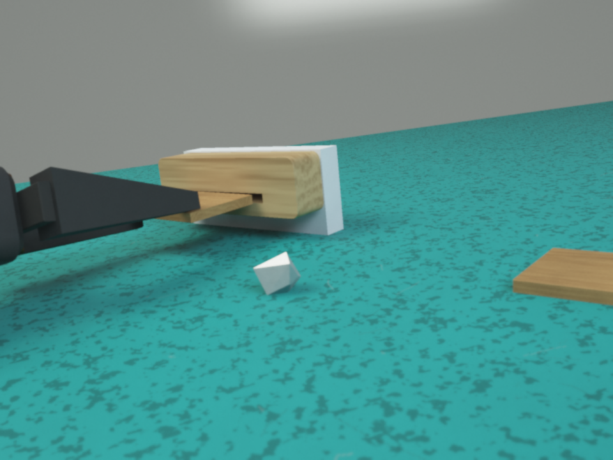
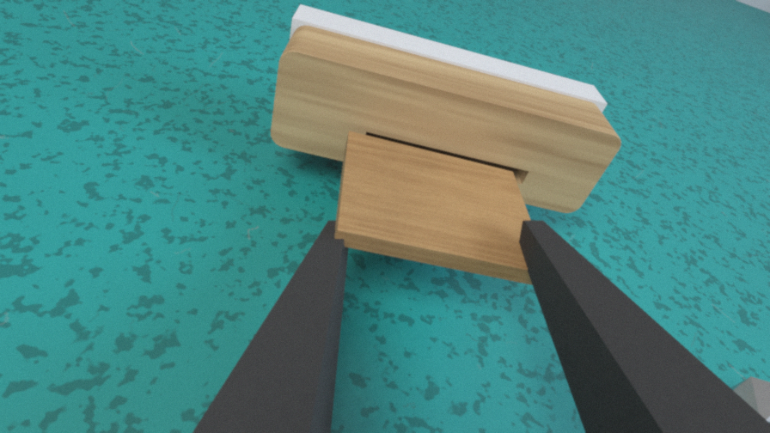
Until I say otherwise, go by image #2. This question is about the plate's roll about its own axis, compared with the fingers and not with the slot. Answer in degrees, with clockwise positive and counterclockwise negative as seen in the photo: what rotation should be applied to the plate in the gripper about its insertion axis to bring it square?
-16°

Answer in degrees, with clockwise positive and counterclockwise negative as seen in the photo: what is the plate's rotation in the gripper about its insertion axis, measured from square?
+16°

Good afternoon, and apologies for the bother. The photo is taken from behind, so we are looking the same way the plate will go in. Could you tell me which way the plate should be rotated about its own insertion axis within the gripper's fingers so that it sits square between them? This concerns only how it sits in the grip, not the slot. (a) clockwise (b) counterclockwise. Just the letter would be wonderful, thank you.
b

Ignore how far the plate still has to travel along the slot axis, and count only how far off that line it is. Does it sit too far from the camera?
No.

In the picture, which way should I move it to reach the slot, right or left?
right

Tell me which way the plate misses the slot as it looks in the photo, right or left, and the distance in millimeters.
Left, 5.7 millimeters

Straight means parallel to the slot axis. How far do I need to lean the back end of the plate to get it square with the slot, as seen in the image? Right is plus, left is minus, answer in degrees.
-2°
